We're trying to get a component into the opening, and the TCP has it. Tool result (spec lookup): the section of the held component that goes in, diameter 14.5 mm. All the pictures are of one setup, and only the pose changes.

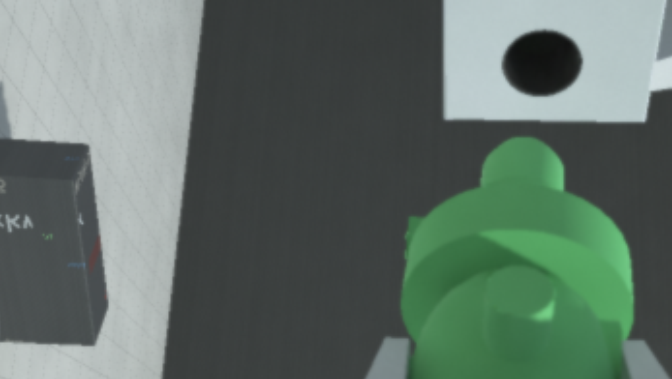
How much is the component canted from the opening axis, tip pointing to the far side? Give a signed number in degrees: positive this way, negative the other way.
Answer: 0.8
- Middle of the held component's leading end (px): (523, 160)
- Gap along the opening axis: 26.1 mm

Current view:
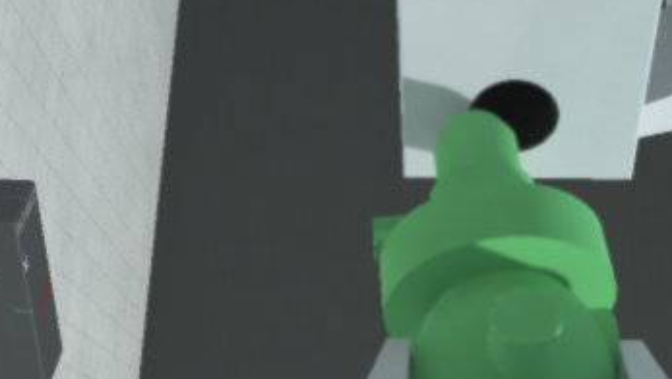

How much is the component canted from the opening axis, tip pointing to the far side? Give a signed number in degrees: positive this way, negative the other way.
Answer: -8.4
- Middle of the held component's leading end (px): (472, 132)
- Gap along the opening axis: 1.1 mm

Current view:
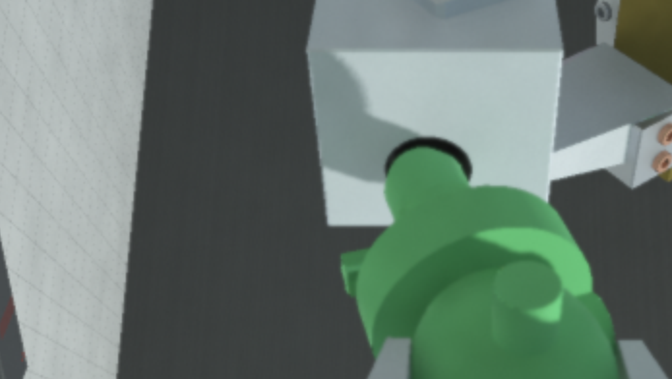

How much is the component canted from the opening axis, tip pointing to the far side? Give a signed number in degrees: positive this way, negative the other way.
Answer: 3.6
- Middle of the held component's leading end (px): (417, 172)
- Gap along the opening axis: 1.7 mm
